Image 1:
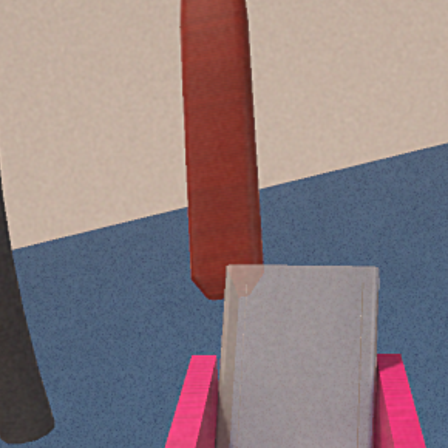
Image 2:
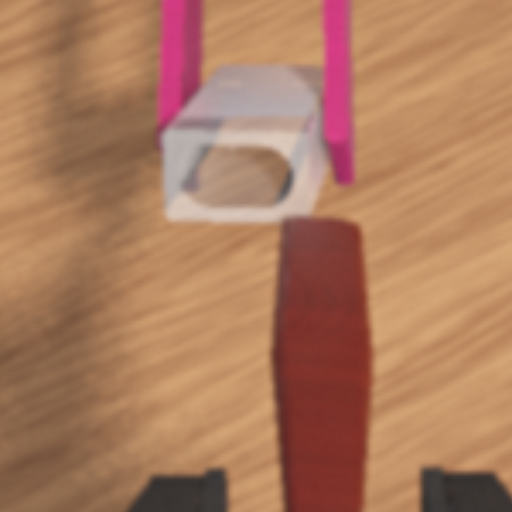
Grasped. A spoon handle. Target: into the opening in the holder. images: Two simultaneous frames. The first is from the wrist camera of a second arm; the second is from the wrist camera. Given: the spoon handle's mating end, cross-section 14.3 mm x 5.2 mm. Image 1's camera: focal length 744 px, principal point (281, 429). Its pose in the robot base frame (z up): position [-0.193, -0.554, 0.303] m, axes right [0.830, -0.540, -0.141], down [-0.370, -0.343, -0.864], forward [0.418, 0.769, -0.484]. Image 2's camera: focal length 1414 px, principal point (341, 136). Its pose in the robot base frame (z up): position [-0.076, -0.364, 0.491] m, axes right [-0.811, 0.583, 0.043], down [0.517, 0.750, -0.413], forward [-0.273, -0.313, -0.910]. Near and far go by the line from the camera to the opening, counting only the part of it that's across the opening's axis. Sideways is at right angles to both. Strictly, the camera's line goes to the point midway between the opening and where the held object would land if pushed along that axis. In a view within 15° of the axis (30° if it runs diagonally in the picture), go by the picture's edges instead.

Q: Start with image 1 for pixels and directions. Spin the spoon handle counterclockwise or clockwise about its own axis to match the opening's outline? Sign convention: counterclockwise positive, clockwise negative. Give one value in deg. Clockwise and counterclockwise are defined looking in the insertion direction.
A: 6
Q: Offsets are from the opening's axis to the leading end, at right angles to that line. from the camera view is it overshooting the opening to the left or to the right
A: to the left
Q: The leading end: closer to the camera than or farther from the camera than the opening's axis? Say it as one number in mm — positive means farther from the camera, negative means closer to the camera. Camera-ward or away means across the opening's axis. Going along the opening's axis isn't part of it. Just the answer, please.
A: 10.2
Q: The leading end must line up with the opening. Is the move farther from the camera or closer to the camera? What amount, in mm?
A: Closer, 10.2 mm
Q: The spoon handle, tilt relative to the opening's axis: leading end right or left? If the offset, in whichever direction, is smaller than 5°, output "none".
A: Right
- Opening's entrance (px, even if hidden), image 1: (304, 283)
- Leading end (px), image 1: (228, 295)
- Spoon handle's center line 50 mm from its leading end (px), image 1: (215, 58)
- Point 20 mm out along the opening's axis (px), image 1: (309, 178)
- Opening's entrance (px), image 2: (235, 176)
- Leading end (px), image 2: (321, 225)
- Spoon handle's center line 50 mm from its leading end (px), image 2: (322, 336)
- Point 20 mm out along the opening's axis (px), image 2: (214, 212)
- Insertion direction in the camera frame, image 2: [0.10, -0.26, 0.96]
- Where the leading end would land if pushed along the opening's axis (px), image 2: (321, 224)
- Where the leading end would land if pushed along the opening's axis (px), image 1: (228, 298)
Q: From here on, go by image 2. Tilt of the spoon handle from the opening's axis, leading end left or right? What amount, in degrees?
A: Left, 6°
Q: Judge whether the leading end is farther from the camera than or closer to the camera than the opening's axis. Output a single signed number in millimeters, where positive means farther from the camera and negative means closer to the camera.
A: 1.4
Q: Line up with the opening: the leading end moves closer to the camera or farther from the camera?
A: Closer
